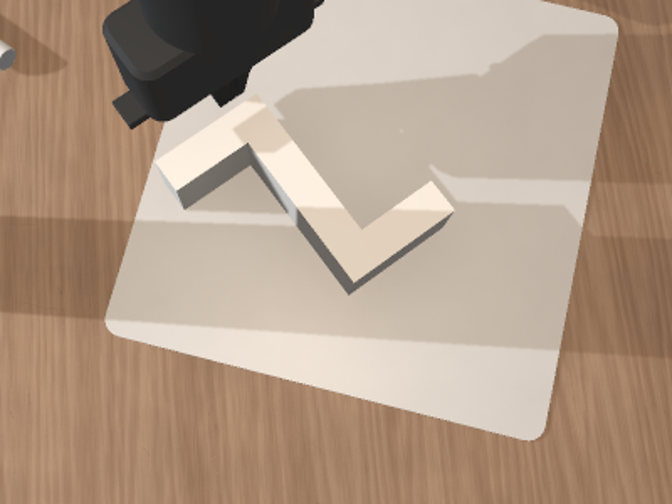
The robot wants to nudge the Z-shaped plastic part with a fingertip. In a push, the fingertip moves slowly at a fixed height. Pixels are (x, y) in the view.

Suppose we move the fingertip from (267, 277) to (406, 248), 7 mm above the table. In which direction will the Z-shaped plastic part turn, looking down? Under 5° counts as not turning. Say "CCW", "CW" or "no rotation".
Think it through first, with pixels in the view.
In the view, it goes mostly right.
The center of mass is at (303, 195). Projected to the push's height, it's at (303, 201).
The push's line passes below the center of mass.
Pushing right, below the center of mass, turns it counterclockwise.
Answer: CCW
